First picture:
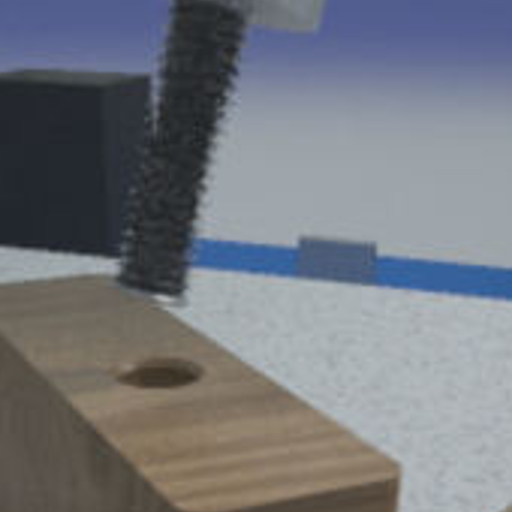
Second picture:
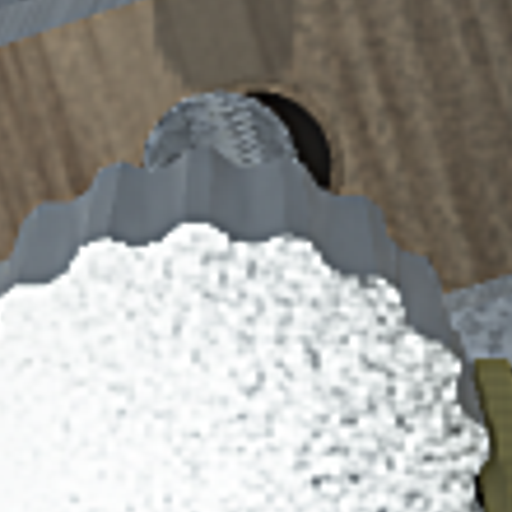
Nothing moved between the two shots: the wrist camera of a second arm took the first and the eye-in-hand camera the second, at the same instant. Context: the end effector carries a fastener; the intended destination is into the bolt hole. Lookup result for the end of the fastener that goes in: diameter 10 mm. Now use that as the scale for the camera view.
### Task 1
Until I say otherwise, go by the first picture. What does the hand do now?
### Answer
Tilt the fastener's rear end 14.5° to the left and 9.0° toward the viewer, pivoting on its tip. Move the fastener 0.8 mm to the right and 1.0 mm away from the viewer. Then push it straight in.
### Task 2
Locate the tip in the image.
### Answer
(148, 296)
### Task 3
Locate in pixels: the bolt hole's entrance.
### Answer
(157, 372)
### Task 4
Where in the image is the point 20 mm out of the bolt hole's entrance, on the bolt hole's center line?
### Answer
(152, 206)
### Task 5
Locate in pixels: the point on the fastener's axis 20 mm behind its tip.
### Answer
(186, 121)
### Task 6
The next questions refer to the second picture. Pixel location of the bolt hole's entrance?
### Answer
(255, 166)
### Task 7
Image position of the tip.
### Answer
(220, 162)
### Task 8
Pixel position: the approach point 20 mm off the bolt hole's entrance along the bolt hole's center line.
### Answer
(208, 190)
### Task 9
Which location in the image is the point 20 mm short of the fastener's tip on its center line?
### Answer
(214, 285)
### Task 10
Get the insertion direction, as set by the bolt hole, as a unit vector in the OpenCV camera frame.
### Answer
[0.12, -0.01, 0.99]
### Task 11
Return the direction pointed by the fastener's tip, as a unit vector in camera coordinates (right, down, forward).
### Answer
[-0.01, -0.27, 0.96]
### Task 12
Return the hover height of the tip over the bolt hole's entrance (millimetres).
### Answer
9.8
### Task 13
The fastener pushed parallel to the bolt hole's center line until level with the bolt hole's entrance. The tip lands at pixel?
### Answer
(242, 153)
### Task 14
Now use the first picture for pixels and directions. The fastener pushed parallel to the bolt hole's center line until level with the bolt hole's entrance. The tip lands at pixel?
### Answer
(150, 375)
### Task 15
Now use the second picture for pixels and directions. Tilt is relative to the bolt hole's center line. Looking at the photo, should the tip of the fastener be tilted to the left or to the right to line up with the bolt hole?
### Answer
To the right.
